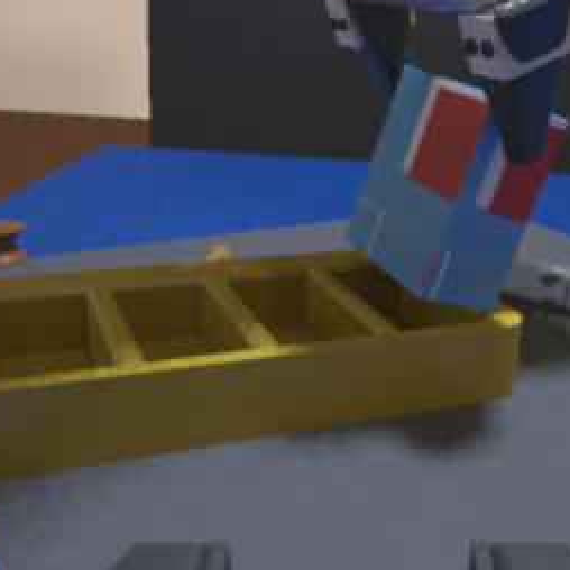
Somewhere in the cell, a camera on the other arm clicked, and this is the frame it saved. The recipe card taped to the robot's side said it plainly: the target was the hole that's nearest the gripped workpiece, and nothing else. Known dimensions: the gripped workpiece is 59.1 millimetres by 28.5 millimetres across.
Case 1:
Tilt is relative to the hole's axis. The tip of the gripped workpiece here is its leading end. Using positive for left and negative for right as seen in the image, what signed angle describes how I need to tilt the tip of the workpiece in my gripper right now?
-15°
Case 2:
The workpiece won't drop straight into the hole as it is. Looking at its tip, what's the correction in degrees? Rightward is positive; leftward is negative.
+15°
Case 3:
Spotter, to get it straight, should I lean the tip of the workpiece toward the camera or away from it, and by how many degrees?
Away from the camera, 6°
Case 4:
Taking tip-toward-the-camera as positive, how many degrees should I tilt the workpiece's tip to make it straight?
-6 degrees
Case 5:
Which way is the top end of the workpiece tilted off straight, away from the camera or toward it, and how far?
Away from the camera, 6 degrees
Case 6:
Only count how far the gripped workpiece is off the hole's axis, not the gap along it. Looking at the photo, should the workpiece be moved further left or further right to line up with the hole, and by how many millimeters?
Further left, 3 mm
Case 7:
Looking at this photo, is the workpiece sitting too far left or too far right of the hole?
It's sitting too far right.
